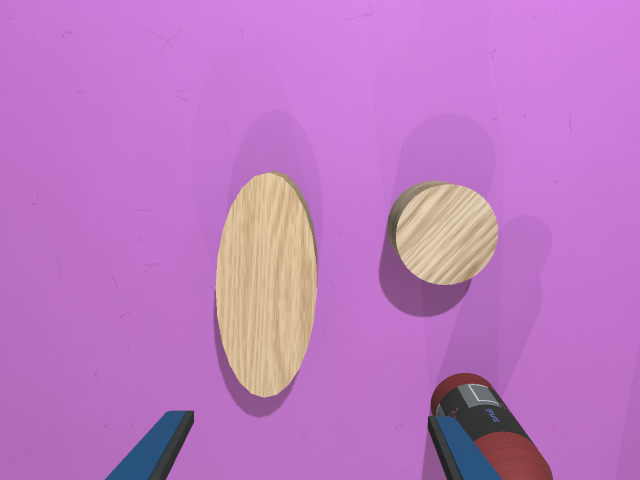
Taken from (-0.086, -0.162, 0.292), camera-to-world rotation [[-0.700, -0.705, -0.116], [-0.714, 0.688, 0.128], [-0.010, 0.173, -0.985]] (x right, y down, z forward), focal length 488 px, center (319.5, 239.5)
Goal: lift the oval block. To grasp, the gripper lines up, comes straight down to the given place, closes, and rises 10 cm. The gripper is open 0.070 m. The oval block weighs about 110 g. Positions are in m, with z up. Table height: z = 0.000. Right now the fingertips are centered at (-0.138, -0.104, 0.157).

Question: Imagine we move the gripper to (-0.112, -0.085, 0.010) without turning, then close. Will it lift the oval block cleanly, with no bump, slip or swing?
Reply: Yes.
